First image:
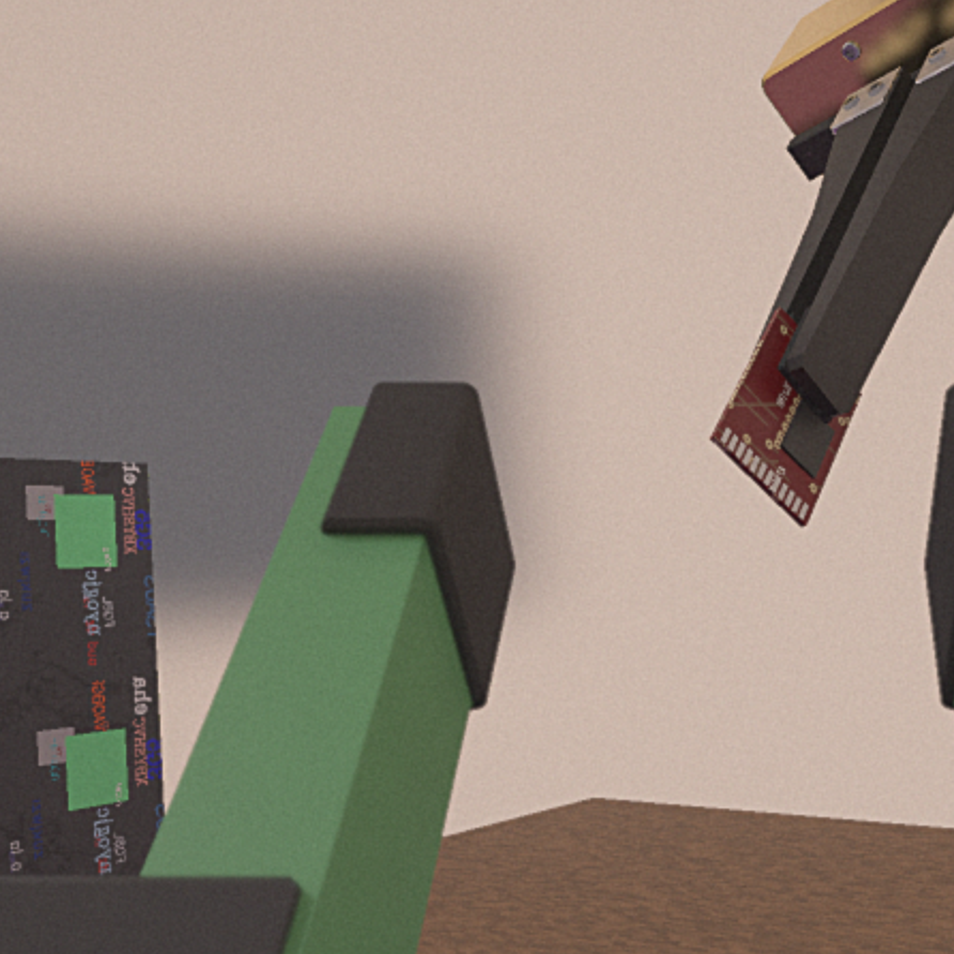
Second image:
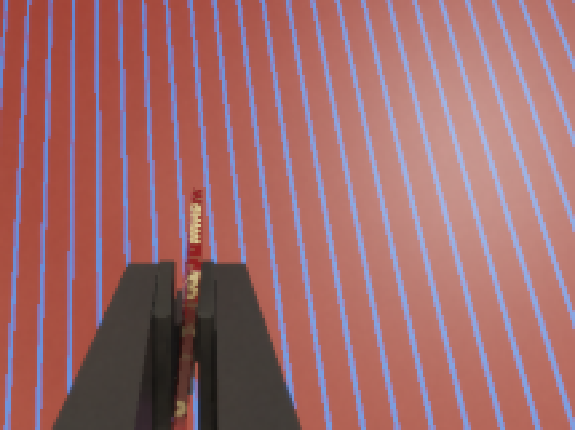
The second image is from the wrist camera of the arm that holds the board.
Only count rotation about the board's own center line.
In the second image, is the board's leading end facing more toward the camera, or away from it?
away
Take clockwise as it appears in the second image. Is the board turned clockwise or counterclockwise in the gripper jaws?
clockwise
